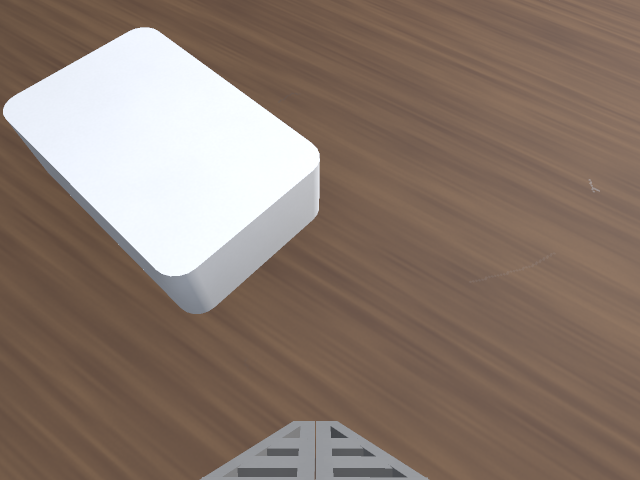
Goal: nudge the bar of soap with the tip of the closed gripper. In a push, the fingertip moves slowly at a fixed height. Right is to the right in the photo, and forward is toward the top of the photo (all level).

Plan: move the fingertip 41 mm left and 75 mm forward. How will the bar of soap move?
It slides along with almost no turn.

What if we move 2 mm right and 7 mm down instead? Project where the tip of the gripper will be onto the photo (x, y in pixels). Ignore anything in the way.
(325, 445)

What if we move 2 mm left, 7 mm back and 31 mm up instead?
(304, 461)
